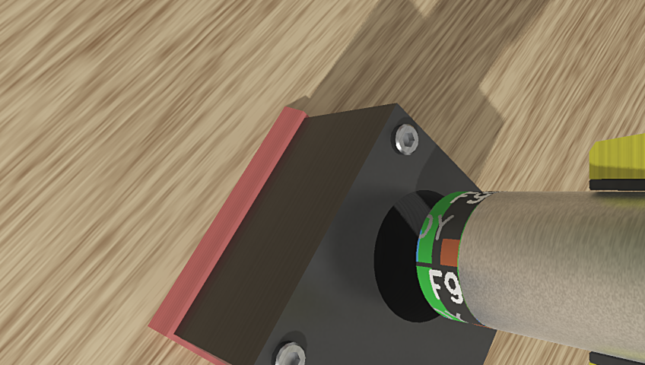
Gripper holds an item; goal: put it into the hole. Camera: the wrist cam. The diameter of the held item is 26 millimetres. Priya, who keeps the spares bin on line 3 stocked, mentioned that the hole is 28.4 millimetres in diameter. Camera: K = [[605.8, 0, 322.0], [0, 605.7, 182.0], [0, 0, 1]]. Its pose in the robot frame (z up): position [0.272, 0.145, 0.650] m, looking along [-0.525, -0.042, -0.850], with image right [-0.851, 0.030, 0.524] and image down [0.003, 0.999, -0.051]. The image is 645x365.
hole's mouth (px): [424, 256]
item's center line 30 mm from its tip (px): [601, 270]
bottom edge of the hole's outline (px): [416, 322]
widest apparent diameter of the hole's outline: 133 px
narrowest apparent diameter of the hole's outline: 94 px
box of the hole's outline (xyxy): [373, 190, 468, 322]
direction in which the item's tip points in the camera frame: [-0.58, 0.01, 0.81]
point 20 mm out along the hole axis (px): [500, 266]
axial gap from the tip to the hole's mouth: 9 mm
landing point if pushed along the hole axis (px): [428, 251]

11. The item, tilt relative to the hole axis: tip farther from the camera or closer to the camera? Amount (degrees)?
0°

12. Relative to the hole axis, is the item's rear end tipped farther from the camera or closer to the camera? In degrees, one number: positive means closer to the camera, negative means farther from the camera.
0

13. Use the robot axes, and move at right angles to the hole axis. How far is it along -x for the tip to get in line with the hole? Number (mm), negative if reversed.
-1

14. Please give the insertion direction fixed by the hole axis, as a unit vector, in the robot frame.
[0.07, -0.05, -1.00]

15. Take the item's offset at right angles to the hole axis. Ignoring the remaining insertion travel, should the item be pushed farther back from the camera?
No.

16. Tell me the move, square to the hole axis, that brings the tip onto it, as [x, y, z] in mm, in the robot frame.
[1.4, 0.9, 0.1]
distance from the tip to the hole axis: 2 mm
